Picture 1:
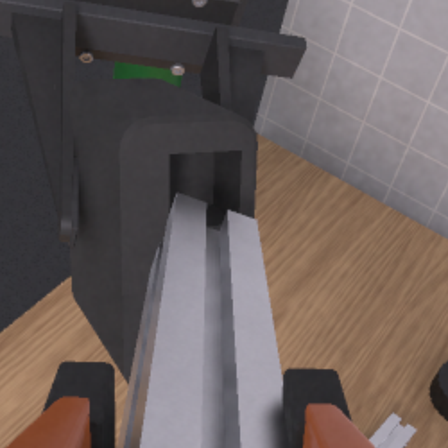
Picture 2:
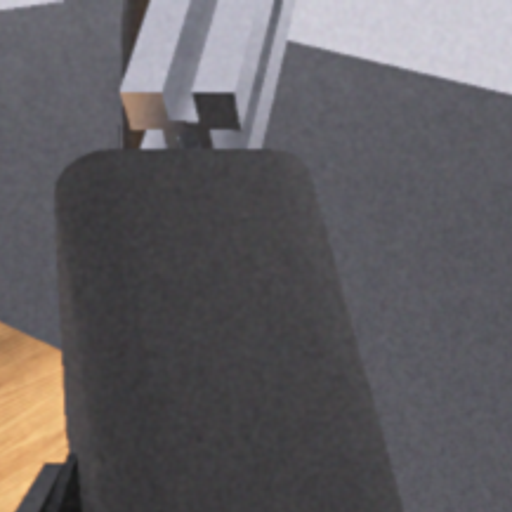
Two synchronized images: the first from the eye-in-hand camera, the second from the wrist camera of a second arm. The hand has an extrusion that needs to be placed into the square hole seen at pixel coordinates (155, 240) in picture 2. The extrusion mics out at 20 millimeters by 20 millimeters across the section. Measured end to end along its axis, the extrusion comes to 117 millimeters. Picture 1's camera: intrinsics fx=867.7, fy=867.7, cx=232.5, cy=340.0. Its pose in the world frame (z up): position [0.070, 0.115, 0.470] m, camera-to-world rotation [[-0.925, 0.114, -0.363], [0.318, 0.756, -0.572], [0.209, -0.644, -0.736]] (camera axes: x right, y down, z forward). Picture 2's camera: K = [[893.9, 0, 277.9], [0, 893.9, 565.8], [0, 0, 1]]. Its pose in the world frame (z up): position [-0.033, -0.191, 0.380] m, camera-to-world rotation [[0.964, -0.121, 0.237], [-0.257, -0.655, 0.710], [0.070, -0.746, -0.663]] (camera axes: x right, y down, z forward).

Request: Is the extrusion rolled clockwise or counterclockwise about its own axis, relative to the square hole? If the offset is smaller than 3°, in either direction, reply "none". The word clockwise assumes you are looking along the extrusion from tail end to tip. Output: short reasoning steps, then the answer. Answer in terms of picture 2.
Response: Across its tip, its midline runs from (135, 141) to (243, 143)
Matched to the square hole, that would run from (133, 127) to (243, 157)
So it's rolled about 18° clockwise
Answer: clockwise
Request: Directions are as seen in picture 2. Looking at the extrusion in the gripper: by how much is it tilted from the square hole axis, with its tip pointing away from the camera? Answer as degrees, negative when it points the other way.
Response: -5
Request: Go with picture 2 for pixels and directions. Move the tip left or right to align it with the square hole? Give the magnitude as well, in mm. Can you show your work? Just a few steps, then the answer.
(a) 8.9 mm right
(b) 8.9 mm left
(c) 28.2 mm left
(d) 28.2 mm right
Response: Tip at (188, 142), square hole at (155, 240)
Gap along the axis ≈ 26.9 mm
Pushed straight in, it lands at (215, 263)
Its miss has a component of 54.4 px right
Scale that way ≈ 6.14 px/mm
Offset = 54.4 / 6.14 = 8.9 mm
Answer: b
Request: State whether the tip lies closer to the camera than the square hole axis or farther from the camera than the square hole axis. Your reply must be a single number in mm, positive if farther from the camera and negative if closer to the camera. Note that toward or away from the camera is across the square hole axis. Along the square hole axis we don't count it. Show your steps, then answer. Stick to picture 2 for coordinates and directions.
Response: Picture 2: tip at (188, 142), square hole at (155, 240)
Picture 1: tip at (203, 244), square hole at (205, 190)
Let g be the gap along the axis, d the offset away from picture 2's camera, and s the offset to the right in picture 2
s ≈ 8.9 mm
In picture 2 it looks 15.1 mm out along the axis: 0.75 g - 0.66 d + 0.03 s = 15.1
In picture 1 it looks 10.9 mm across the axis (down is positive): 0.92 d + 0.38 s = 10.9
Solving: g = 27.0 mm, d = 8.2 mm
Answer: 8.2
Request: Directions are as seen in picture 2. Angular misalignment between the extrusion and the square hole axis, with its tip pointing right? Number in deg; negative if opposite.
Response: -20
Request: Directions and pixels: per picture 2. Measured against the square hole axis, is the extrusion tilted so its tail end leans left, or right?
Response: right
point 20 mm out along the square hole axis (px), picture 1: (233, 210)
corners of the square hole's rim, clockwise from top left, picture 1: (169, 154), (241, 150), (239, 223), (169, 229)
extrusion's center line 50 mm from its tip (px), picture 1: (200, 327)
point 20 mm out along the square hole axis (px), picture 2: (136, 145)
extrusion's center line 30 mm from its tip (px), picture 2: (220, 32)
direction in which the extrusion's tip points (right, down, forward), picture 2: [-0.16, 0.90, -0.41]
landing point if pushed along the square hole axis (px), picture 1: (168, 213)
